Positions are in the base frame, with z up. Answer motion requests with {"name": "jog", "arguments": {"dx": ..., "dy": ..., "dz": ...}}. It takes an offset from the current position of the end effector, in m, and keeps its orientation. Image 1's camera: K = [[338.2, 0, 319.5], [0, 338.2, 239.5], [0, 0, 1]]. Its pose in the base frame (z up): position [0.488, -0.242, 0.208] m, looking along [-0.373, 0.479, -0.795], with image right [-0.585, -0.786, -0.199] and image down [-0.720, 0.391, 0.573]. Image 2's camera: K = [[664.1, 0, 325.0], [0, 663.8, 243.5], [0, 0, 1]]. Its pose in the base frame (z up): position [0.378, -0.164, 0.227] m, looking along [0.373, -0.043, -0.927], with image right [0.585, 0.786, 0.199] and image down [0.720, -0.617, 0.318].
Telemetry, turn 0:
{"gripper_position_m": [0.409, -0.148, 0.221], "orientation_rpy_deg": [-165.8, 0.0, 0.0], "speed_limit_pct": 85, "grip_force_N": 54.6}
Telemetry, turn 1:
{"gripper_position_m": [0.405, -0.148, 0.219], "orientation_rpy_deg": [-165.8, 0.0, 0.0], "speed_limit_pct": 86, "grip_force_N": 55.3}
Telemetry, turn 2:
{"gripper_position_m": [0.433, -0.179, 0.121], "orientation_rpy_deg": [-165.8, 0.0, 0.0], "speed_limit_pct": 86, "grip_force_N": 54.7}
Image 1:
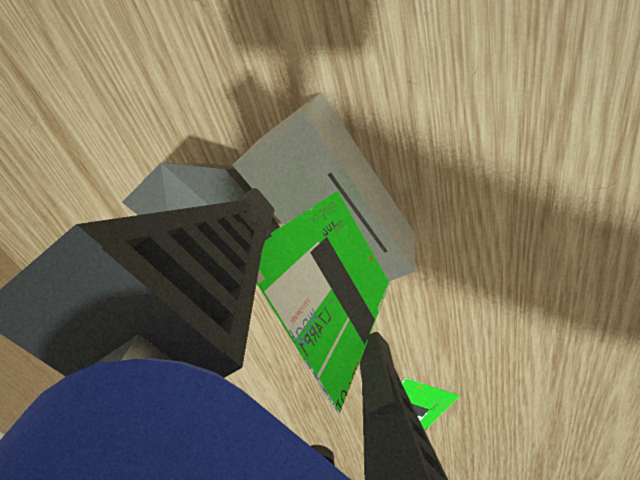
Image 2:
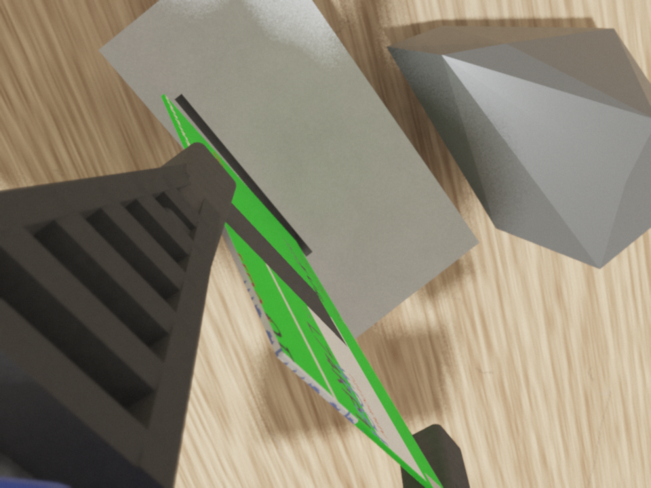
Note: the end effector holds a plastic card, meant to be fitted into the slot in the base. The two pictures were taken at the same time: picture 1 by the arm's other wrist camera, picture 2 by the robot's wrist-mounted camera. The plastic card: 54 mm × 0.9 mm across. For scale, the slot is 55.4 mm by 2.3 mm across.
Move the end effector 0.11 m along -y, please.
{"name": "jog", "arguments": {"dx": 0.000, "dy": -0.110, "dz": 0.000}}

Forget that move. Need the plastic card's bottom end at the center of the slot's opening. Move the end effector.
{"name": "jog", "arguments": {"dx": 0.006, "dy": 0.001, "dz": -0.014}}
